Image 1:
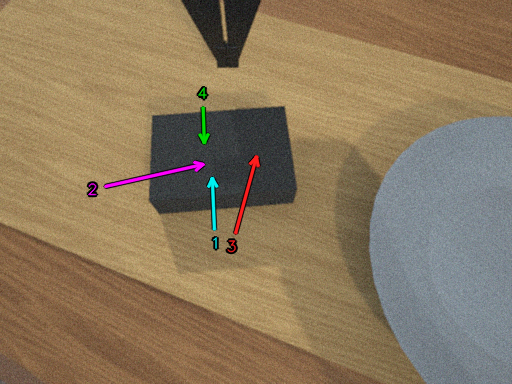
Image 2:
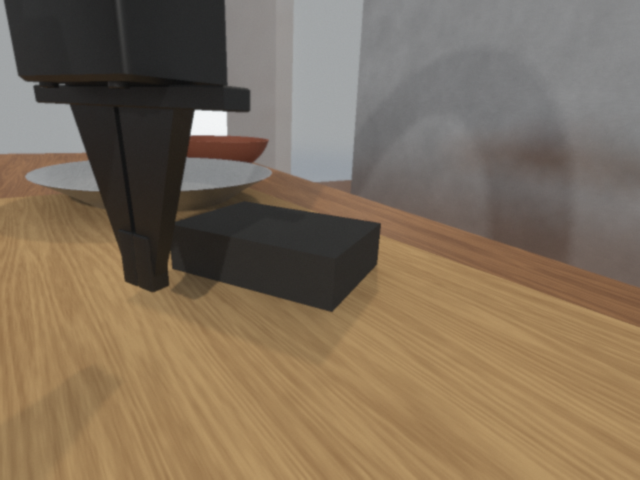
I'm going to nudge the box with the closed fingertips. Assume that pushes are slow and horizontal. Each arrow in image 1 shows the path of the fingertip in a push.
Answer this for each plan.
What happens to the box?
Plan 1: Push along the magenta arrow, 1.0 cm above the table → It slides along with almost no turn.
